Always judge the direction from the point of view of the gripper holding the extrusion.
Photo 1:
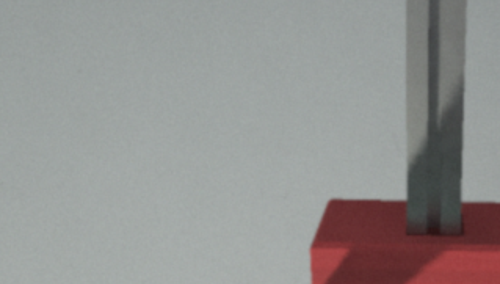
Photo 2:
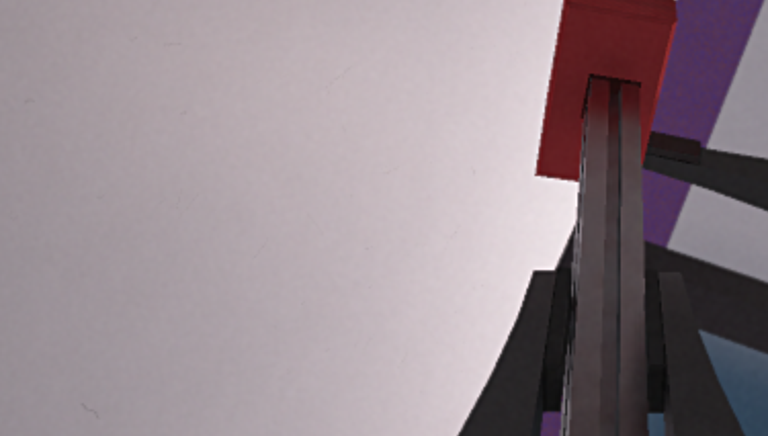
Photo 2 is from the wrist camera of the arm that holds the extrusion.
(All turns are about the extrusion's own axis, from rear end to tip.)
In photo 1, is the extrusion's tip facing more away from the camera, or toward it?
Away

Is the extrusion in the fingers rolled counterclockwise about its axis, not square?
No
